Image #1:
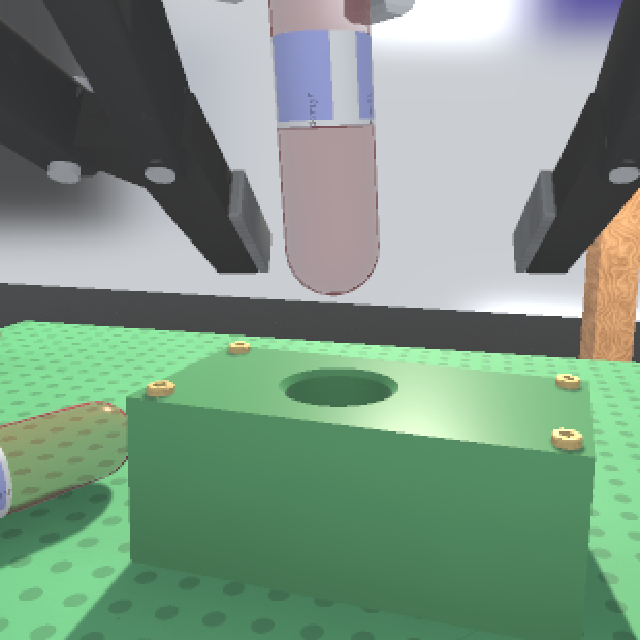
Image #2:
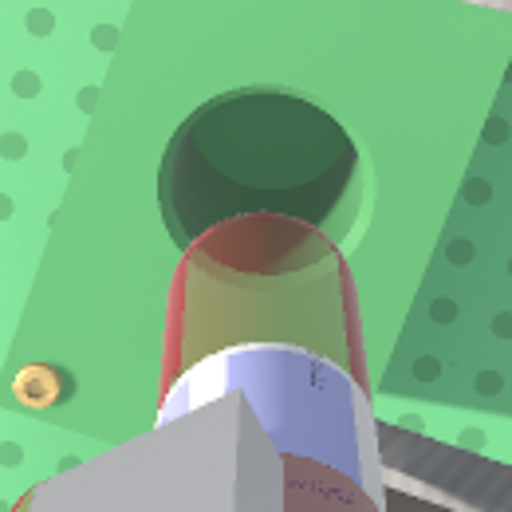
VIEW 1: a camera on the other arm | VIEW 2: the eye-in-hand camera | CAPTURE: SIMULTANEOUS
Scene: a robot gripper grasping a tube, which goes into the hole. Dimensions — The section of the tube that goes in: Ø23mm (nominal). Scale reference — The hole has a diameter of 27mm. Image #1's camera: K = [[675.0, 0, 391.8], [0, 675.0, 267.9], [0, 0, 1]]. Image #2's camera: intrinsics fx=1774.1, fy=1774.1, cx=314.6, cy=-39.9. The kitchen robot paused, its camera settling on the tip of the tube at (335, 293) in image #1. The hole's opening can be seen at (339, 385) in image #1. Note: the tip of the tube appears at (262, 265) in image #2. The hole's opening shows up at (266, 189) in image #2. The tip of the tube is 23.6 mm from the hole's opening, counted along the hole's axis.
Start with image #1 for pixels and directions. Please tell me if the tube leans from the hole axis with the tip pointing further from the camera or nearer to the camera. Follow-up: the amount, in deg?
further, 2 deg
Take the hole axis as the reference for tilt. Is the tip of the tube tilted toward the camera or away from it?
away
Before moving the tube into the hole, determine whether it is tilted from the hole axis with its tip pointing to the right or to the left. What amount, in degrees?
right, 4 deg
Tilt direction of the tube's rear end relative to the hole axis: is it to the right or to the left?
left
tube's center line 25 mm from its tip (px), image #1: (329, 192)
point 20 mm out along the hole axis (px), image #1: (340, 308)
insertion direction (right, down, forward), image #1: [-0.03, 0.99, 0.14]
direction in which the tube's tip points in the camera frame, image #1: [0.04, 0.98, 0.18]
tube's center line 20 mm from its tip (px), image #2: (263, 344)
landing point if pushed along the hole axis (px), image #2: (266, 198)
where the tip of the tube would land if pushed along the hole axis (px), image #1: (333, 385)
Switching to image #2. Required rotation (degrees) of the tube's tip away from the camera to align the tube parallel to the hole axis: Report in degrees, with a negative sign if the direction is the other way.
4
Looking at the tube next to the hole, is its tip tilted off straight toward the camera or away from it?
Its tip is tilted off toward the camera.
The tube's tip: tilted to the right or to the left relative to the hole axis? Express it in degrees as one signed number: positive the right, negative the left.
-2
